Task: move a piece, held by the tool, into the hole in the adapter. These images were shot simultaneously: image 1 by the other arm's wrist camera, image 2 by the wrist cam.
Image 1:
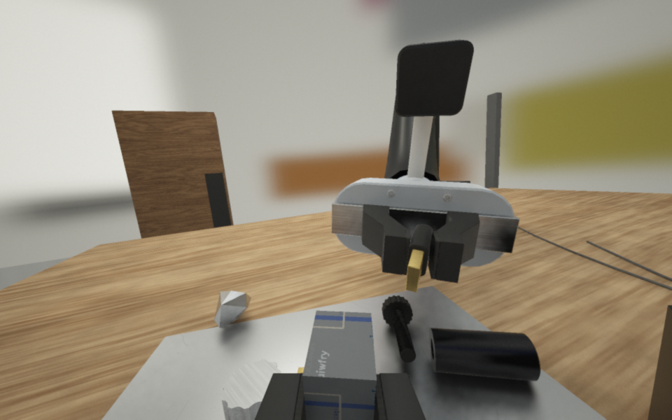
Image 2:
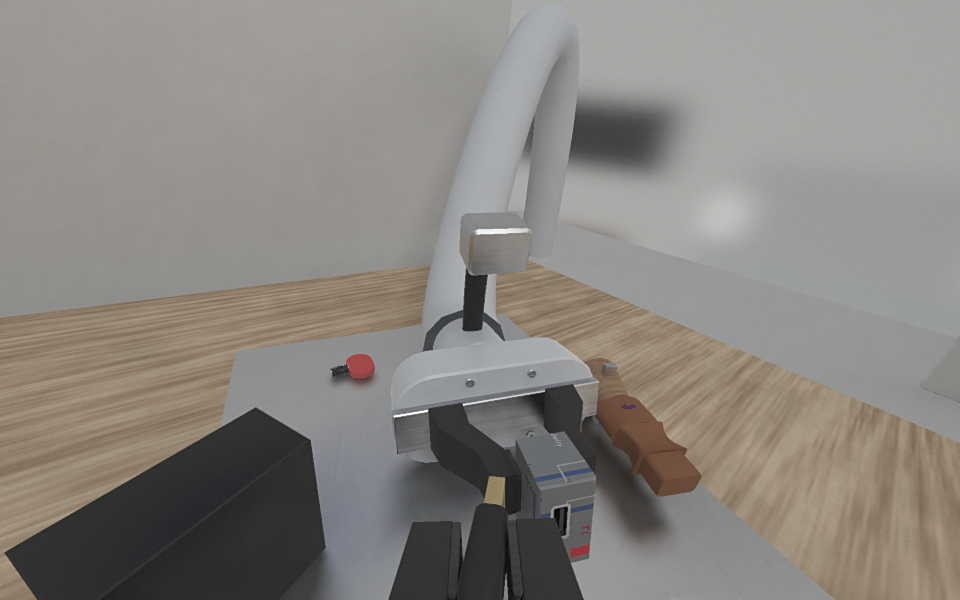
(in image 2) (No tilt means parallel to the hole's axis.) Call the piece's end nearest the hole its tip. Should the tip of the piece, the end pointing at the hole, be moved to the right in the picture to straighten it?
No
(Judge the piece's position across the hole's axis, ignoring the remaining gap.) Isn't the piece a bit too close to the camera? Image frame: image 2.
Yes
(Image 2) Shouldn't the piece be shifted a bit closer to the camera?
No
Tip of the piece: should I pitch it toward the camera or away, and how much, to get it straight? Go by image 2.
Toward, 13°
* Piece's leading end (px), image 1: [412, 279]
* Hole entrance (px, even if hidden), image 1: [349, 341]
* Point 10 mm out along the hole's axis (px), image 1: [349, 321]
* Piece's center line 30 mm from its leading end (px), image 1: [422, 240]
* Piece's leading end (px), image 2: [497, 495]
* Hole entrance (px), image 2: [560, 522]
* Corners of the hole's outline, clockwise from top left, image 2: [553, 508], [568, 505], [566, 535], [552, 538]
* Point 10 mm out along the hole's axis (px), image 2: [573, 550]
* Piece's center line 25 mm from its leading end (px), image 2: [483, 582]
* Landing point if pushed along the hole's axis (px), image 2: [490, 474]
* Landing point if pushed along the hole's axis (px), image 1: [417, 293]
